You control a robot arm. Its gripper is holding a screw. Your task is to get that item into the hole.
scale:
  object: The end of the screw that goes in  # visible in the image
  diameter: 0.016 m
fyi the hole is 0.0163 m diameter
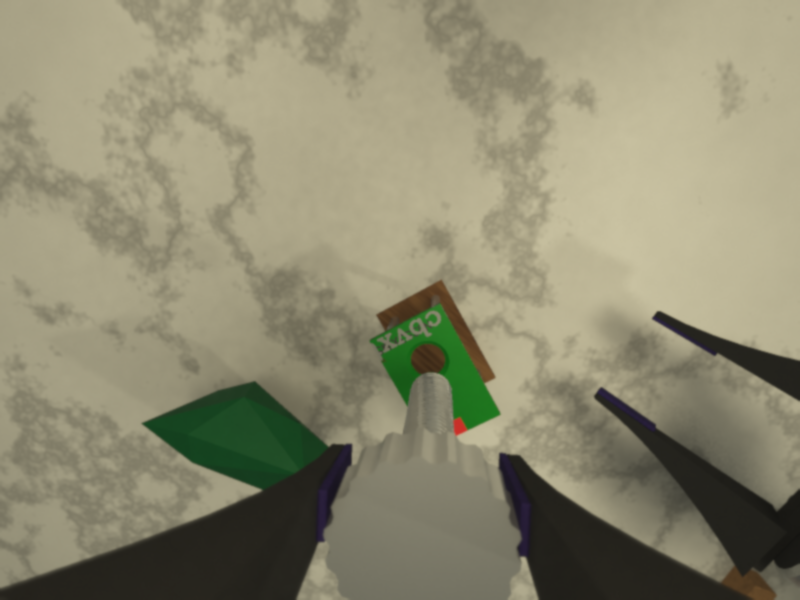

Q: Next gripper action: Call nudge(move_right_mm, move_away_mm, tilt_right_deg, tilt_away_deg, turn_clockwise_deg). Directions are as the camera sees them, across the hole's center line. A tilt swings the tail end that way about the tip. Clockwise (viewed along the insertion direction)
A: nudge(-2.2, 1.1, 1, 2, 0)
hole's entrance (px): (427, 361)
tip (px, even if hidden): (431, 391)
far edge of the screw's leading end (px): (430, 409)
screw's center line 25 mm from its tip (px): (429, 417)
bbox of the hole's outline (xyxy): [410, 345, 445, 378]
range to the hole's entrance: 21.7 cm
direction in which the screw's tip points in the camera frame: [0.08, -0.14, 0.99]
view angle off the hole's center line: 18°
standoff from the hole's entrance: 39.5 mm
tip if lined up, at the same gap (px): (425, 393)
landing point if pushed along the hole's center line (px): (432, 359)
